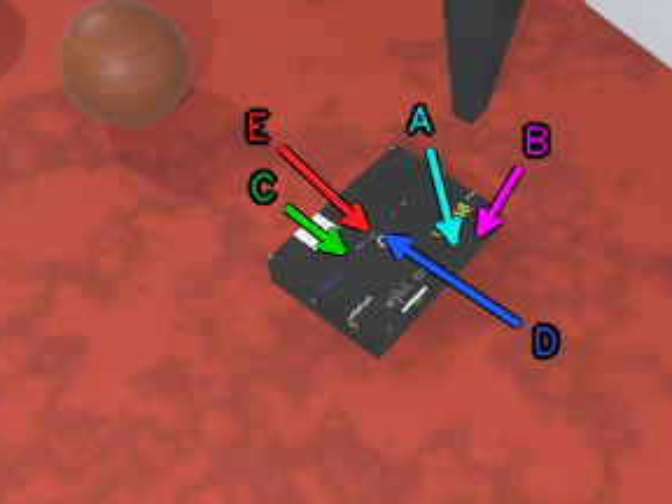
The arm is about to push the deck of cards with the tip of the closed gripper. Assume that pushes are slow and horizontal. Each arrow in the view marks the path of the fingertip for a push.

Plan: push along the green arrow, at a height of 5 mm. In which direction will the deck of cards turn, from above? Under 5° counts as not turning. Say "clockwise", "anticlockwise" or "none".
anticlockwise
